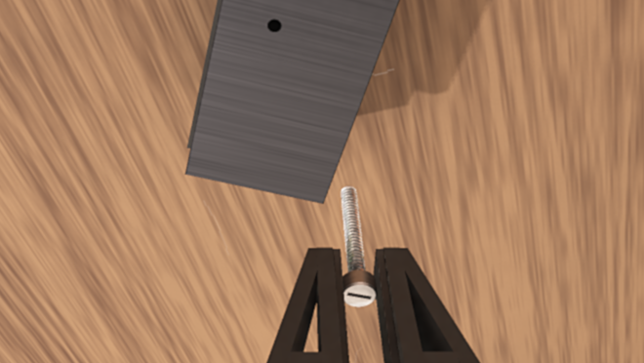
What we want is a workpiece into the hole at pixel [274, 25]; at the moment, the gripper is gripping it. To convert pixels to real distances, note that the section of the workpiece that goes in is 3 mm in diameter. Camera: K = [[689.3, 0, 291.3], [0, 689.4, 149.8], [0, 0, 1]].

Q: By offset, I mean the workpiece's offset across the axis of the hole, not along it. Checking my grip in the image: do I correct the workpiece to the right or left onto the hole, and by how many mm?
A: Left, 17.1 mm
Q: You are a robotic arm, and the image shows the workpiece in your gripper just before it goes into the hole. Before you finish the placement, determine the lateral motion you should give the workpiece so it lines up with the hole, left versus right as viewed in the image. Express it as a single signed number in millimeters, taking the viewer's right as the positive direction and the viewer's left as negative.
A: -17.1 mm
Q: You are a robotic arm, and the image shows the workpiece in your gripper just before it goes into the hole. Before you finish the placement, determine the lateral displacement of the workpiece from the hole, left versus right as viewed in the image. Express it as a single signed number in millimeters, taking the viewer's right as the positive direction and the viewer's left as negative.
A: +17.1 mm
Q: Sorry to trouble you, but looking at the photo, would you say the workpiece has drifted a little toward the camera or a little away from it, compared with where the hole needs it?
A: away
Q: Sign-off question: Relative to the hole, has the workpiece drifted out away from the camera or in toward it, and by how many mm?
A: Out away from the camera, 0.8 mm
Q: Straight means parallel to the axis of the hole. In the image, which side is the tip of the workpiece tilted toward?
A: Left
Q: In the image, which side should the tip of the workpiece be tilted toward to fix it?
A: Right
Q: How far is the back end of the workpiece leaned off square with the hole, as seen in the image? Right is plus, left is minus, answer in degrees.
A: 2°
